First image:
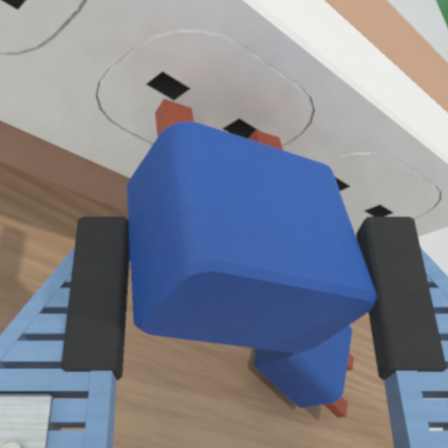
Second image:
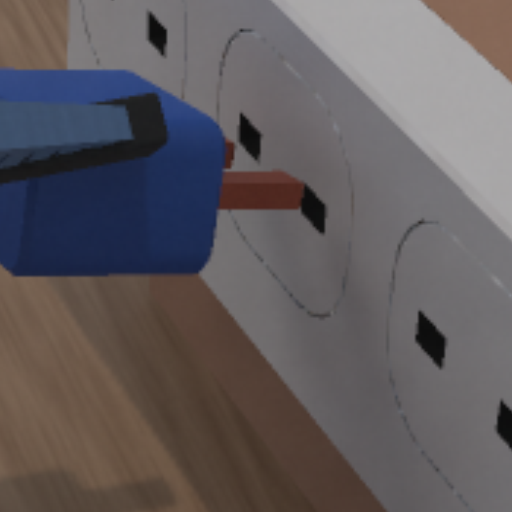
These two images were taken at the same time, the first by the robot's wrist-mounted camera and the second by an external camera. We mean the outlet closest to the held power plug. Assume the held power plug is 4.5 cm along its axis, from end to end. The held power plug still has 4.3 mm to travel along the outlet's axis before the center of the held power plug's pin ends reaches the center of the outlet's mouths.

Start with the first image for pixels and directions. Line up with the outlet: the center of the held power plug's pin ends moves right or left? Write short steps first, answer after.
Tip at (219, 123), outlet at (207, 109)
Gap along the axis ≈ 4.3 mm
Pushed straight in, it lands at (219, 107)
Its miss has a component of 11.9 px right
Scale that way ≈ 4.67 px/mm
Offset = 11.9 / 4.67 = 2.5 mm
So: left

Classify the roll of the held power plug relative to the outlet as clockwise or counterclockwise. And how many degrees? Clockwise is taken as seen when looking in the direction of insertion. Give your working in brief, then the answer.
Across its tip, its midline runs from (159, 103) to (273, 141)
Matched to the outlet, that would run from (168, 92) to (264, 150)
So it's rolled about 13° counterclockwise
So: counterclockwise, 13°

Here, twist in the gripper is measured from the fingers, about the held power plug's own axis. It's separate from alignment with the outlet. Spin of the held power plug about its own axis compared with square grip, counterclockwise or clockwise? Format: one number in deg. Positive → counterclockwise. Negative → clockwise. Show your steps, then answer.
Across its tip, its midline runs from (159, 103) to (273, 141)
Square in the fingers, that would run from (152, 129) to (285, 118)
So it's rolled about 29° clockwise
So: -29

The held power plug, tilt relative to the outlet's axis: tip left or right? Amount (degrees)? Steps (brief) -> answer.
Tip at (219, 123)
30 mm back along its center line: (243, 242)
If it were straight, that would be at (223, 255)
The difference has a component of 20.3 px right
At about 5.56 px/mm, that's 20.3 / 5.56 = 3.7 mm
Its tail end leans asin(3.7 / 30) = 7° that way, so its tip points left
So: left, 7°

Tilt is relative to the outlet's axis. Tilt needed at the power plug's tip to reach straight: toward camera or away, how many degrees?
Toward, 9°
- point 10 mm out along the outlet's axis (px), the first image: (207, 148)
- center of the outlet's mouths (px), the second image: (280, 172)
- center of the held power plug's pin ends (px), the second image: (259, 169)
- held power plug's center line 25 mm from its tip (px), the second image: (104, 169)
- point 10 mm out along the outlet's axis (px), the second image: (219, 184)
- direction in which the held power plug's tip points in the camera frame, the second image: [0.95, -0.03, 0.31]
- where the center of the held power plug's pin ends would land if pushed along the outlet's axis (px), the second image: (285, 164)

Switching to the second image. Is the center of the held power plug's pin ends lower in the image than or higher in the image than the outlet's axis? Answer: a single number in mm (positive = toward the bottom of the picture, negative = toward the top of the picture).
-1.1

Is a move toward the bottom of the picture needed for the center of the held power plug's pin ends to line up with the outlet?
yes

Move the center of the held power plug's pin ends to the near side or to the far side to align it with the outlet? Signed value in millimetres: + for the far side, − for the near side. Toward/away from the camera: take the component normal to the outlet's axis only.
2.4

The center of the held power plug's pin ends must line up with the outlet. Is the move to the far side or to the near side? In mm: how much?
far side, 2.4 mm

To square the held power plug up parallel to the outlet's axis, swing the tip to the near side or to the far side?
near side

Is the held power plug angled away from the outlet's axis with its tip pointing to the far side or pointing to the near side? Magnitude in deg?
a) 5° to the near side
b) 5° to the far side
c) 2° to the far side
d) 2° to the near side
b
